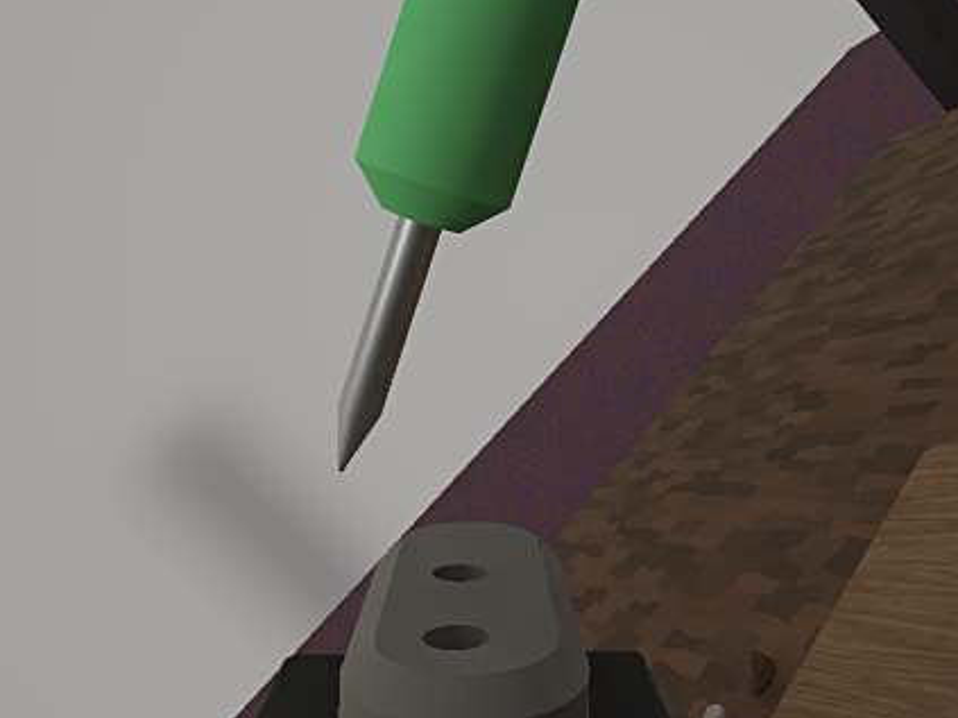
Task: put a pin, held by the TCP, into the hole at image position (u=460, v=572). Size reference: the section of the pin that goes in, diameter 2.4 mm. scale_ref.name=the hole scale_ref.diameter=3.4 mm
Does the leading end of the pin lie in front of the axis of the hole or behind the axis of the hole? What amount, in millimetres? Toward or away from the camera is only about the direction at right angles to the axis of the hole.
in front, 6.6 mm
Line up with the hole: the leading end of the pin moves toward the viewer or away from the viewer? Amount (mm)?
away, 6.6 mm
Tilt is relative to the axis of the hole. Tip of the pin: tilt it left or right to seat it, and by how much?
Right by 16°
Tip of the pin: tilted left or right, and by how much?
Left by 16°
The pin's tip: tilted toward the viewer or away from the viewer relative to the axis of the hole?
away
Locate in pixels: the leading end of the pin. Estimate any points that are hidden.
[339, 470]
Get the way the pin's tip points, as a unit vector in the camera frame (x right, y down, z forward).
[-0.32, 0.94, 0.09]
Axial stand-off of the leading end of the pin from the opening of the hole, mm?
7.7 mm
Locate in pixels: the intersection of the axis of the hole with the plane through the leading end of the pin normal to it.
[464, 447]
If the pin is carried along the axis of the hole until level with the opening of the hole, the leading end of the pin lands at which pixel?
[335, 614]
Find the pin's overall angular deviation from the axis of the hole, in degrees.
18°
